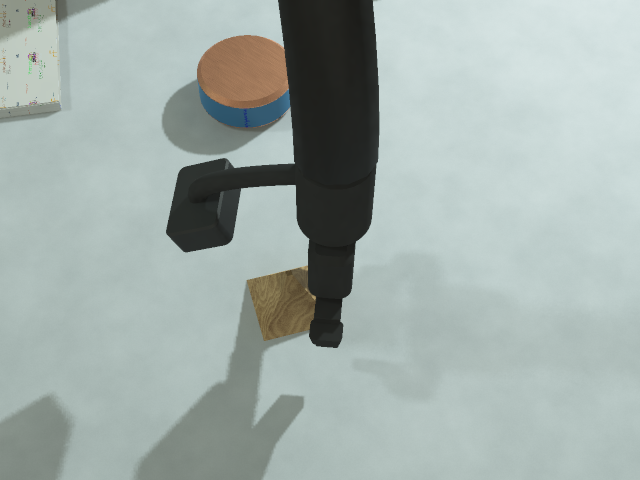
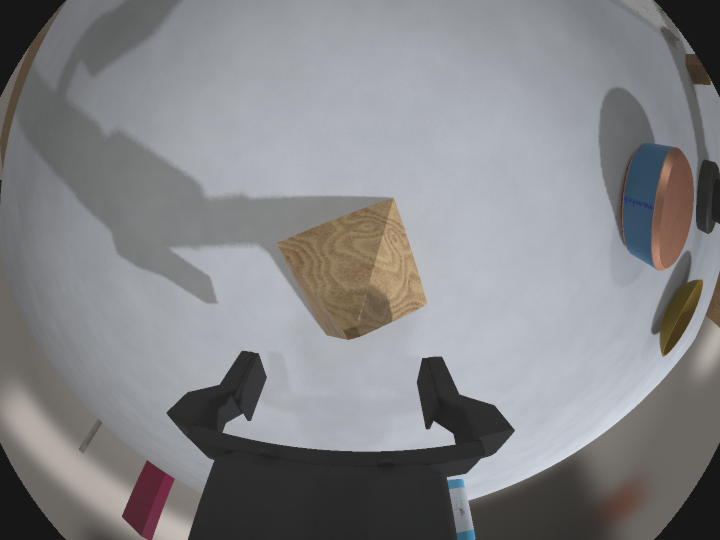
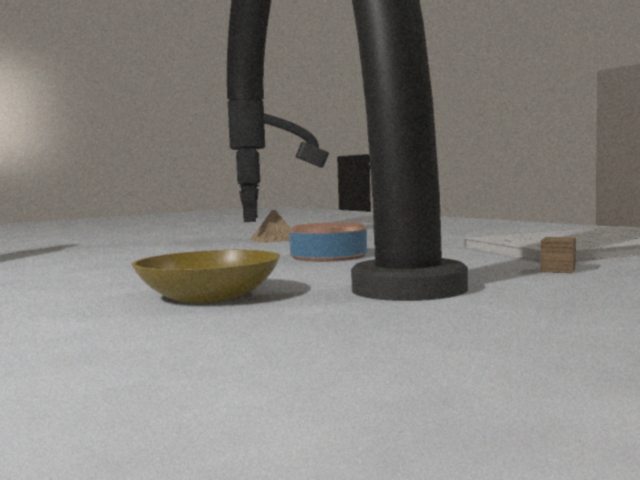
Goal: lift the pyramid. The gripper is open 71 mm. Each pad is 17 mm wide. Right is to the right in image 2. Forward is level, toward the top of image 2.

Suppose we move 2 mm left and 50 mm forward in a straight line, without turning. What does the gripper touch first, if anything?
Nothing
